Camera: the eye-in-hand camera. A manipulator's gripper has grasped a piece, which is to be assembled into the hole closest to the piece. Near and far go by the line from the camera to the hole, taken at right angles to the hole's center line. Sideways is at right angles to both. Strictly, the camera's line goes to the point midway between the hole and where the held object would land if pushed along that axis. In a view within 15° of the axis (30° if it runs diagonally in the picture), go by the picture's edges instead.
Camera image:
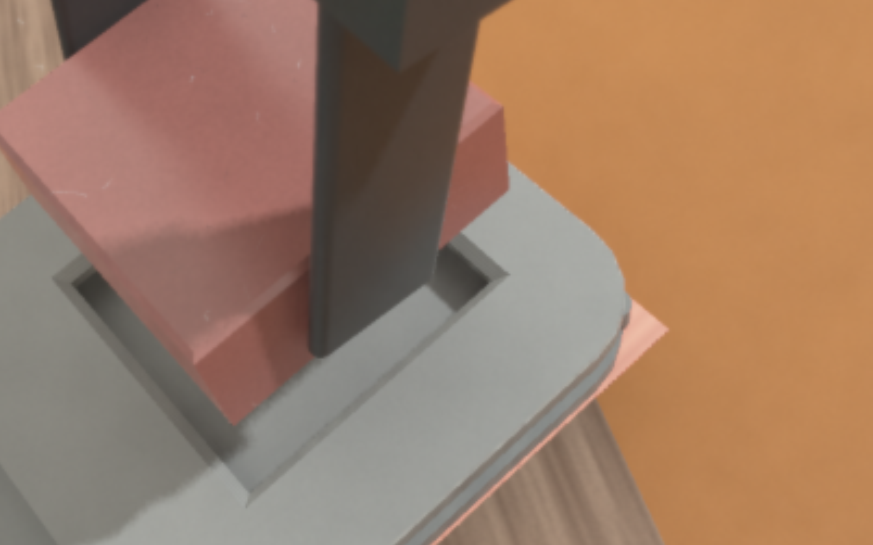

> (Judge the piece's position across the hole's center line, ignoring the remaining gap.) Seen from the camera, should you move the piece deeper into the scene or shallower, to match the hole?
Deeper

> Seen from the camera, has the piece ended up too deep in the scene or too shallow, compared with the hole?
Too shallow

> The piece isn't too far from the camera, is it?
No, it isn't.

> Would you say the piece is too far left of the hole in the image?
No

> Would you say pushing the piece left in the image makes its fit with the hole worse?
No
